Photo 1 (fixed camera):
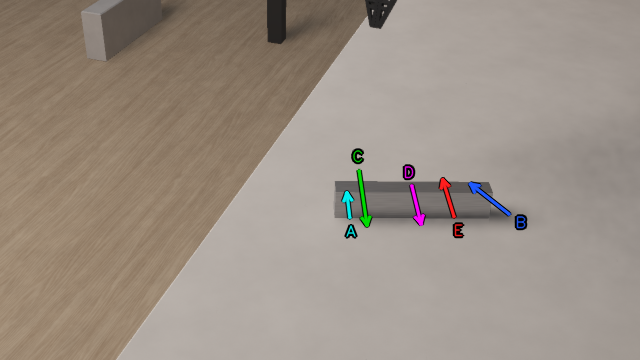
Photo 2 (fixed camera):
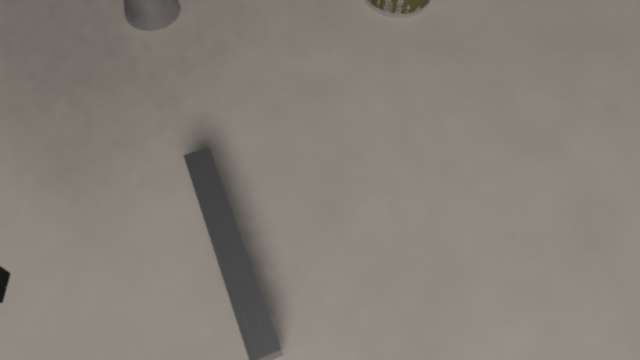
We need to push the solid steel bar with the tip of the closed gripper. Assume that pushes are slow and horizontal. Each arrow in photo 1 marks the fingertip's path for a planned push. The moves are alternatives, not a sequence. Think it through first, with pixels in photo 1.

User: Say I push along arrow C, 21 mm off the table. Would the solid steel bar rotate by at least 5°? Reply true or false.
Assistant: Center of mass: (412, 199)
Path: (359, 170) to (366, 225)
Looking along the push, its line passes 47 mm right of the center of mass.
Pushing on the right turns it counterclockwise.
Answer: true

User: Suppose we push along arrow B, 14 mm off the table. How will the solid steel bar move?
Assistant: Center of mass: (412, 199)
Path: (509, 214) to (470, 183)
Looking along the push, its line passes 67 mm right of the center of mass.
Pushing on the right turns it counterclockwise.
Answer: It slides, and turns counterclockwise by about 20° (seen from above).

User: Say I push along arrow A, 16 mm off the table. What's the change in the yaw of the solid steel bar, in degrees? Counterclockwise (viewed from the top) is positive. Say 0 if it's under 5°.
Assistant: Center of mass: (412, 199)
Path: (349, 217) to (346, 192)
Looking along the push, its line passes 60 mm left of the center of mass.
Pushing on the left turns it clockwise.
Answer: -20
